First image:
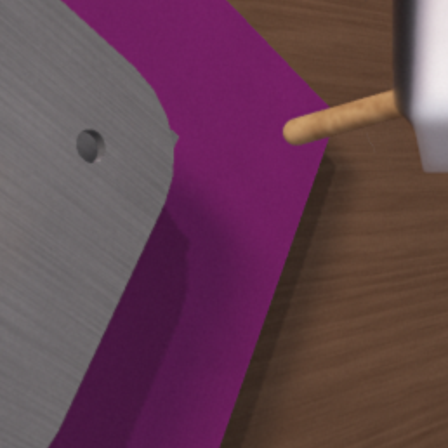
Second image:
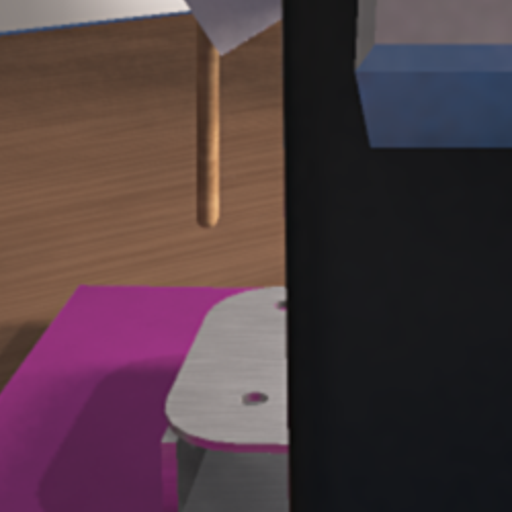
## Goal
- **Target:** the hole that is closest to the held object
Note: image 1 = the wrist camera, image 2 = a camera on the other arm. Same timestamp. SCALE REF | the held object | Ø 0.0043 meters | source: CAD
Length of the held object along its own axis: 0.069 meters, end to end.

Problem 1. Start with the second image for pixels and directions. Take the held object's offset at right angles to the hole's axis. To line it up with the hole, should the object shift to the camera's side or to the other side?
the camera's side

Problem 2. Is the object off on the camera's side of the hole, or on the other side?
the other side

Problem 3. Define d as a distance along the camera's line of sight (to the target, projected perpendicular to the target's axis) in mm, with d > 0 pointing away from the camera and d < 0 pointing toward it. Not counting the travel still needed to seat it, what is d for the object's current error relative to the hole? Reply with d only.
2.1

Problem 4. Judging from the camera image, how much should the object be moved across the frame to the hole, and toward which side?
8.8 mm toward the right

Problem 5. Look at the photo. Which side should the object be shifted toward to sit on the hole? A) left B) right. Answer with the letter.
B
